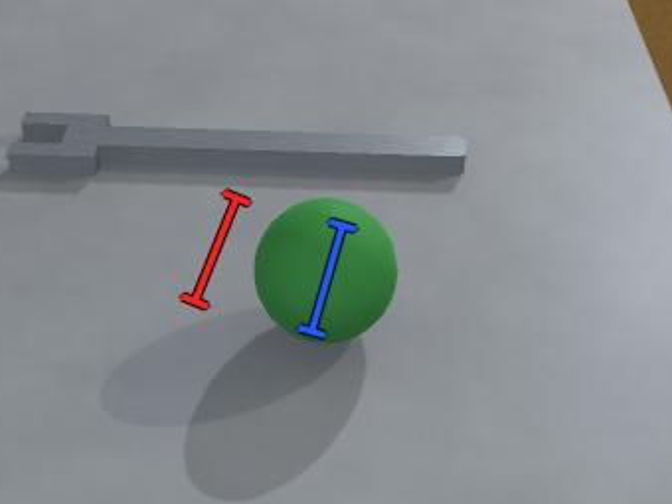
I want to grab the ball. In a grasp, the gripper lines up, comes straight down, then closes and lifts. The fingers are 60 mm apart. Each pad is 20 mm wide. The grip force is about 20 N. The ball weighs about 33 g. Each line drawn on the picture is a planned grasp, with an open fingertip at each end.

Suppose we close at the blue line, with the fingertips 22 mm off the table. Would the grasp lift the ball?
Yes.
